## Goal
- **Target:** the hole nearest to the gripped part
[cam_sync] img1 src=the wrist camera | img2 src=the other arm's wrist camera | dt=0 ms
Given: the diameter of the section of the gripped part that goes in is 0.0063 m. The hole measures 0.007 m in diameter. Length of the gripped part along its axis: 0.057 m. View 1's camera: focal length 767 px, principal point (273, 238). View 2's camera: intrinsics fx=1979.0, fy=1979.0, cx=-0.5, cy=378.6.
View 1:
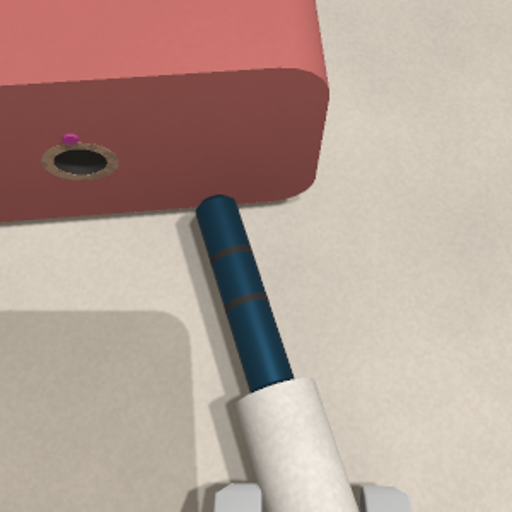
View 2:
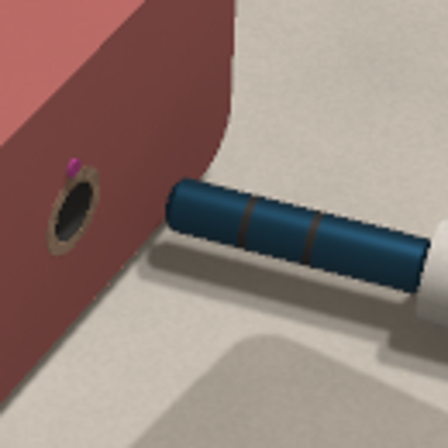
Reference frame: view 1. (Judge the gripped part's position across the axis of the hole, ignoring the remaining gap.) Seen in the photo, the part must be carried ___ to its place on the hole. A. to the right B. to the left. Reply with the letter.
B
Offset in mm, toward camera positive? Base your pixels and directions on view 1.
-10.7 mm
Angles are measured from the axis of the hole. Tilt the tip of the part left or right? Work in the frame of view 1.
Right
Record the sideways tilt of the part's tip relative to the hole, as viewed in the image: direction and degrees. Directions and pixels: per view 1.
Left, 12°
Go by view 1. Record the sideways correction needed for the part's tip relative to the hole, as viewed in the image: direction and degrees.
Right, 12°
